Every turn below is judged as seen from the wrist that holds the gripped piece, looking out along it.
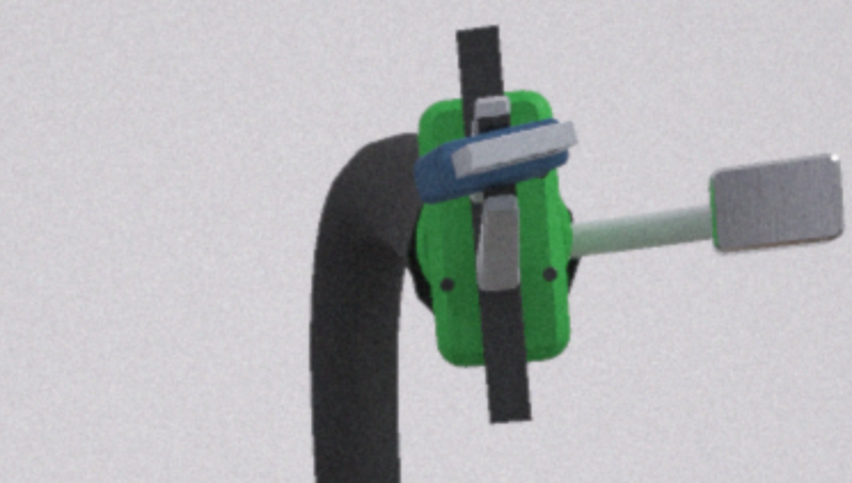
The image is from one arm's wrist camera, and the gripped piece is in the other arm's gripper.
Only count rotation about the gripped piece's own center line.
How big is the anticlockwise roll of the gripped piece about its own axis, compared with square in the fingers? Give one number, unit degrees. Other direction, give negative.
-10.8
